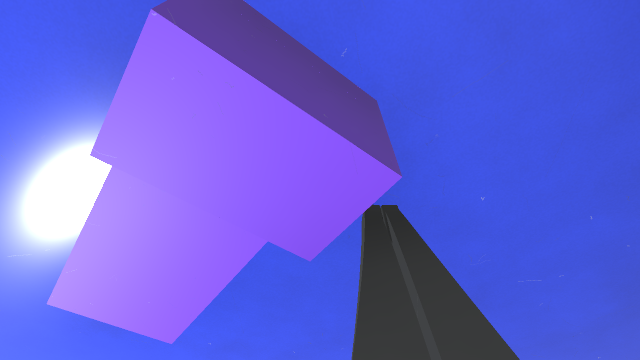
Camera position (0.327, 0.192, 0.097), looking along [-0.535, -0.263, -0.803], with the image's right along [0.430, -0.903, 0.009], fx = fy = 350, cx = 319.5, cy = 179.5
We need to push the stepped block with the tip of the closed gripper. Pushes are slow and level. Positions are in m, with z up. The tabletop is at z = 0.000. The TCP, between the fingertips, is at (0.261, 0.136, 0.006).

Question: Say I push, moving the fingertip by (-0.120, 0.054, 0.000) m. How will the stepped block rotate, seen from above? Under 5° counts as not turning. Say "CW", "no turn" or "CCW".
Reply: no turn

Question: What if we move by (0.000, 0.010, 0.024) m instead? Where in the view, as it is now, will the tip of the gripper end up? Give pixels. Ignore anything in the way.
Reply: (362, 261)

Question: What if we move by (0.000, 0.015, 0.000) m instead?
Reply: (342, 201)
